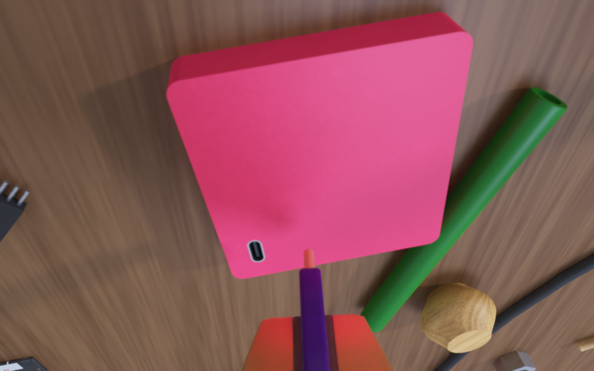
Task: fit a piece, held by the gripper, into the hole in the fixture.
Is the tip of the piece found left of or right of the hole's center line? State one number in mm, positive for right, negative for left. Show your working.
Tip at (308, 258), hole at (256, 251)
Gap along the axis ≈ 11.2 mm
Pushed straight in, it lands at (301, 226)
Its miss has a component of 48.6 px right
Scale that way ≈ 3.58 px/mm
Offset = 48.6 / 3.58 = 13.6 mm
Answer: +13.6

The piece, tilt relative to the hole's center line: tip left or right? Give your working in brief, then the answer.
Tip at (308, 258)
20 mm back along its center line: (313, 331)
If it were straight, that would be at (323, 330)
The difference has a component of 10.2 px left
At about 4.54 px/mm, that's 10.2 / 4.54 = 2.2 mm
Its back end leans asin(2.2 / 20) = 6° that way, so its tip points right
Answer: Right

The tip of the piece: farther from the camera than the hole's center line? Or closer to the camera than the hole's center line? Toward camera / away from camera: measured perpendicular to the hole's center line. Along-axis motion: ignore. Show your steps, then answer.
Tip at (308, 258), hole at (256, 251)
Gap along the axis ≈ 11.2 mm
Pushed straight in, it lands at (301, 226)
Its miss has a component of 17.7 px closer to the camera
Scale that way ≈ 2.35 px/mm
Offset = 17.7 / 2.35 = 7.5 mm
Answer: Closer

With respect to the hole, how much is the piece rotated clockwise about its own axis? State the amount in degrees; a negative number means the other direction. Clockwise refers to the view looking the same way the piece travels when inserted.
+5

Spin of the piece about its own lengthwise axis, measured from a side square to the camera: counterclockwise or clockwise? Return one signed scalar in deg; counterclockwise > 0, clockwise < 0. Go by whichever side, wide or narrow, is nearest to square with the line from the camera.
-1

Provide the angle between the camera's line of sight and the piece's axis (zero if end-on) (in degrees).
52 deg

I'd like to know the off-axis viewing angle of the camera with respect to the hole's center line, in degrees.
50 deg

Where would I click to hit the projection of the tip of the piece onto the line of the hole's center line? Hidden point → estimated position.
(259, 284)
